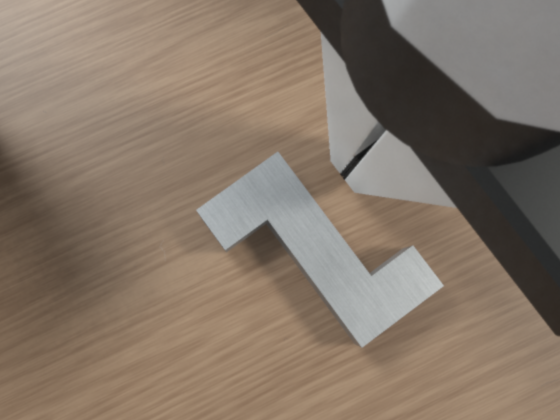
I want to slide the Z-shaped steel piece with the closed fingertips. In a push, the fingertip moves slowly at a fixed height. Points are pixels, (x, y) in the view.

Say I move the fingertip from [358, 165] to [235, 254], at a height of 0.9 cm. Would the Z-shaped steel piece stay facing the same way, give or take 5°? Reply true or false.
false
